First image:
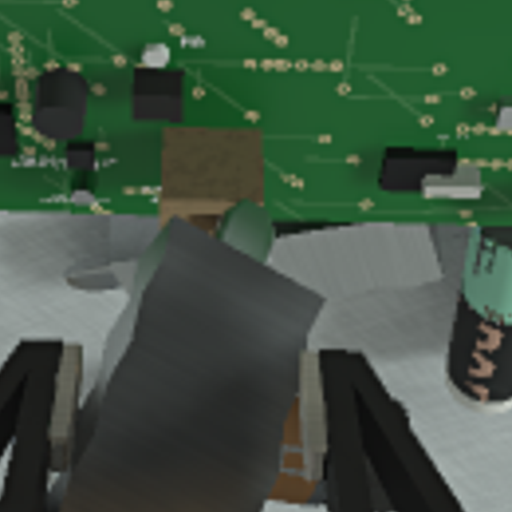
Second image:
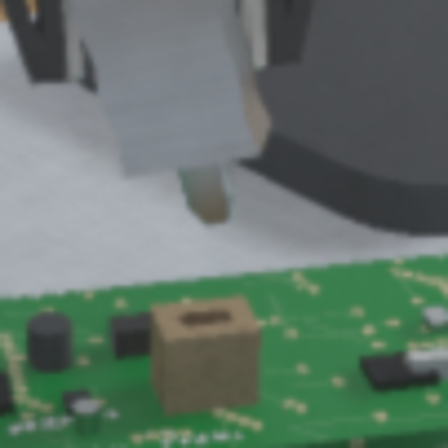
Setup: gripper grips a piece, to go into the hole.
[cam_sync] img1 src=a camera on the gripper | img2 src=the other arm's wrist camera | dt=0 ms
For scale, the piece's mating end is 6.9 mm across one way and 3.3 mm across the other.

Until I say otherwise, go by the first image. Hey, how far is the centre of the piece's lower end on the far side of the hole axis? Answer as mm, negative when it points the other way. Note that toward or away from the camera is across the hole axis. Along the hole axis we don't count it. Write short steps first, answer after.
The first image: tip at [253, 207], hole at [210, 223]
The second image: tip at [217, 222], hole at [205, 317]
Let g be the gap along the axis, d the offset away from the first image's camera, and s the offset to the right in the first image
s ≈ 5.4 mm
In the first image it looks -1.9 mm out along the axis: 0.81 g + 0.58 d - 0.01 s = -1.9
In the second image it looks 13.6 mm out along the axis: 0.87 g - 0.47 d + 0.13 s = 13.6
Solving: g = 7.5 mm, d = -13.6 mm
Answer: -13.6

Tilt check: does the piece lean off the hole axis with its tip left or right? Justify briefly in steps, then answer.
Tip at [253, 207]
30 mm back along its center line: [182, 420]
If it were straight, that would be at [256, 444]
The difference has a component of 74.0 px left
At about 9.7 px/mm, that's 74.0 / 9.7 = 7.6 mm
Its tail end leans asin(7.6 / 30) = 15° that way, so its tip points right
Answer: right

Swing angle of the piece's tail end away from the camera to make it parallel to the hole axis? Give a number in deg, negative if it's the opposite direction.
6
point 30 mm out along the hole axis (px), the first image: [206, 436]
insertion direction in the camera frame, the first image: [0.04, -0.76, 0.65]
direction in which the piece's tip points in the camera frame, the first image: [0.30, -0.67, 0.68]
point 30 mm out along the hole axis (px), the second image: [209, 111]
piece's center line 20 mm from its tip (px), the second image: [180, 91]
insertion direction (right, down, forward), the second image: [0.00, 0.81, 0.59]
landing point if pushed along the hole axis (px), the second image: [216, 268]
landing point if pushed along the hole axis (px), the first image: [253, 158]

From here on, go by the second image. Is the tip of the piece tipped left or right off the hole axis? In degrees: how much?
16° right

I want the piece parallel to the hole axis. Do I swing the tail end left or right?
right
